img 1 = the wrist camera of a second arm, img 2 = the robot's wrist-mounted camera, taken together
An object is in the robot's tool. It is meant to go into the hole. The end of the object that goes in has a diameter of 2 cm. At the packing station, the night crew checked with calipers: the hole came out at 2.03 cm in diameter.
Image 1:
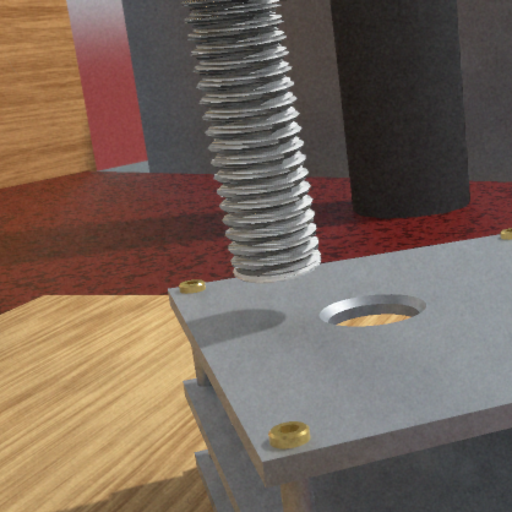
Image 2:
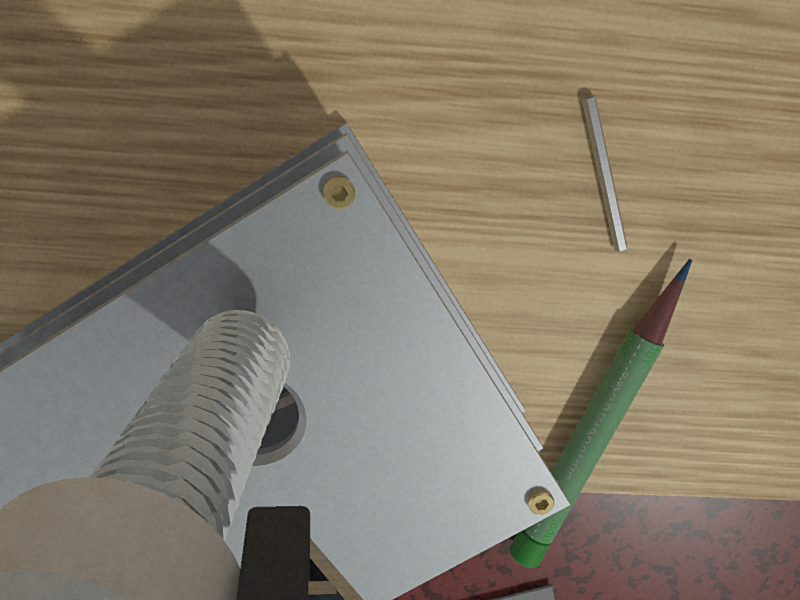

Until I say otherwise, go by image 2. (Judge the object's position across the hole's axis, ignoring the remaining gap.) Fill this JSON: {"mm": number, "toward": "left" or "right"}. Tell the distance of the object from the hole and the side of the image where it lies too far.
{"mm": 5.5, "toward": "left"}
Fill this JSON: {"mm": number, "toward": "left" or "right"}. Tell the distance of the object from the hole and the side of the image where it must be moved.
{"mm": 5.5, "toward": "right"}
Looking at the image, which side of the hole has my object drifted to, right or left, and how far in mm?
Left, 5.5 mm
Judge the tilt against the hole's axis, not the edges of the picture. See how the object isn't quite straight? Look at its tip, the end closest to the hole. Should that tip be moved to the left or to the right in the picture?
Left
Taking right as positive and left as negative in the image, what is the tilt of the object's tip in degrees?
6°
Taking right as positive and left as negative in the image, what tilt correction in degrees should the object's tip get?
-6°
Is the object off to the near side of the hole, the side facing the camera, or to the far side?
near
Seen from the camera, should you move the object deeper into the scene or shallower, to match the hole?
Deeper
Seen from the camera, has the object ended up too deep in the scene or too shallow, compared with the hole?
Too shallow
